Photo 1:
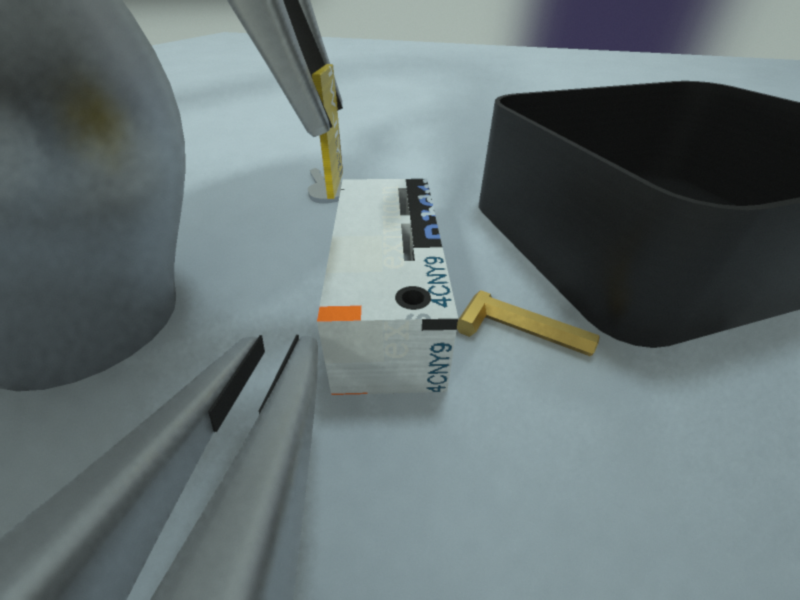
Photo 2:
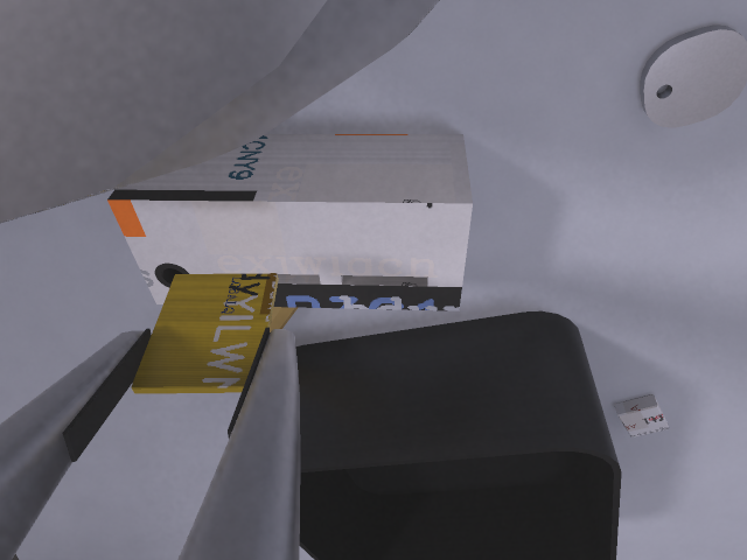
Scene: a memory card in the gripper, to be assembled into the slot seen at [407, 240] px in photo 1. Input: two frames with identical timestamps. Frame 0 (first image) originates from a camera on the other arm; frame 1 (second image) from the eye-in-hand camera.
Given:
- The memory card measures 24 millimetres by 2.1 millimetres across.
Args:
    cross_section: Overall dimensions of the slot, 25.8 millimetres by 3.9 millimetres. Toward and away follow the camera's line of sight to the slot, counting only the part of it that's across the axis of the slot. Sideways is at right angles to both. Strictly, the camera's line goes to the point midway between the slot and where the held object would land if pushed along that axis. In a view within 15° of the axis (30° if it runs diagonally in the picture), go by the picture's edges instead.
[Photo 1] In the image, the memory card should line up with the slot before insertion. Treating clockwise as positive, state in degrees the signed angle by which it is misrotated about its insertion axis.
+2°
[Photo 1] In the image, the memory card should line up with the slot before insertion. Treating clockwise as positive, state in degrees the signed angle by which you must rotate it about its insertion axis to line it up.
-2°
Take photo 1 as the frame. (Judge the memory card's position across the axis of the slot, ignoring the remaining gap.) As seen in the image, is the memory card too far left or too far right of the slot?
Too far left
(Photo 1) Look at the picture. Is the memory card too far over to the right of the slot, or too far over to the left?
left
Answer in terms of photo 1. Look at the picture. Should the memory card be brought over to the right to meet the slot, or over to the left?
right
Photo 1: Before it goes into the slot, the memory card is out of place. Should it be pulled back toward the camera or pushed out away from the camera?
Pushed out
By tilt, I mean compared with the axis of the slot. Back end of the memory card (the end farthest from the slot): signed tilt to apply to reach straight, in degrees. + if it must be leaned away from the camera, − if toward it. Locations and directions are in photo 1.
-4°
